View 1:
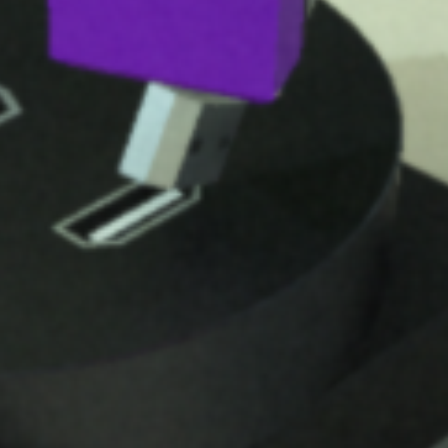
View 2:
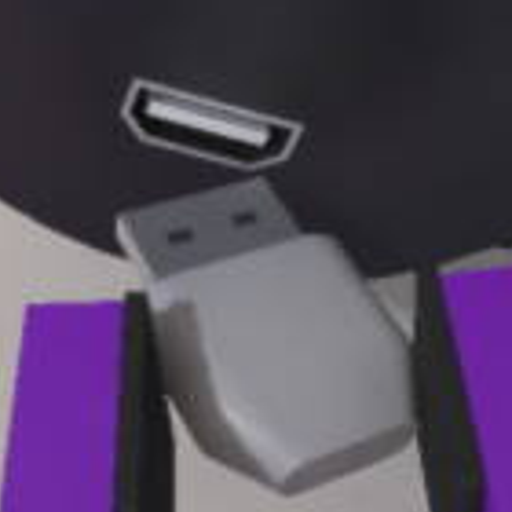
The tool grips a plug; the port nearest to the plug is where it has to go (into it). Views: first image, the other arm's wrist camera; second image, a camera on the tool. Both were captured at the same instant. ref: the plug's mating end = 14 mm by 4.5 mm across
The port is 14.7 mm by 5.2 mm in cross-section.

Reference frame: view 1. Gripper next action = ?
Swing the plug's back end 19° left and 20° to the near side, pivoting on its tip. Roll it 14° clockwise, as seen from its back end. Shift the plug 3.5 mm left and 3.7 mm to the far side. Then push it straight in.
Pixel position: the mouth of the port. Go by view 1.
[136, 207]
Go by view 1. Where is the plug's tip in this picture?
[173, 178]
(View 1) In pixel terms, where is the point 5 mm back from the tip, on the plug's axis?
[191, 127]
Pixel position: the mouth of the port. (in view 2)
[208, 129]
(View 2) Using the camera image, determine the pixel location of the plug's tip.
[188, 210]
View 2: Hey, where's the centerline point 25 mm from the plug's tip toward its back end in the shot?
[329, 428]
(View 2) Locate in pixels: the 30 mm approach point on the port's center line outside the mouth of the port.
[214, 378]
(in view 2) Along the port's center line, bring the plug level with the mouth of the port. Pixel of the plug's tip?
[188, 169]
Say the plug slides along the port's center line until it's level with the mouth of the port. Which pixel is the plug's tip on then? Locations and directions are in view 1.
[172, 230]
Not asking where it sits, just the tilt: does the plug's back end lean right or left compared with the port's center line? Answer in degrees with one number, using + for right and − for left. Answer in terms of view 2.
25
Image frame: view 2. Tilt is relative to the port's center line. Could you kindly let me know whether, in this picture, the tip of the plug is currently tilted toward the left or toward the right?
The tip is tilted toward the left.
